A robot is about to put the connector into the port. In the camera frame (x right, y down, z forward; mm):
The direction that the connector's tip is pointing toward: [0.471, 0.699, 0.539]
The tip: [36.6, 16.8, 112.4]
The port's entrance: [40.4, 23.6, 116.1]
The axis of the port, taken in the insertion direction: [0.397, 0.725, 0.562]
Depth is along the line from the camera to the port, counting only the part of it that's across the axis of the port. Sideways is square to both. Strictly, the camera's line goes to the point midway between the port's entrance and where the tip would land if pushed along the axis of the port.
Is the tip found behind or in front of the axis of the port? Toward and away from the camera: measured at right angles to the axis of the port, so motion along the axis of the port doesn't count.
behind
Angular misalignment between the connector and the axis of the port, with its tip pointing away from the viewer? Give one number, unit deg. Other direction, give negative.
0
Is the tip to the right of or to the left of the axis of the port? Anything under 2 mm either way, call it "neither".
neither
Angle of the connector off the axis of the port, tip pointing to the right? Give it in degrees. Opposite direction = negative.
+5
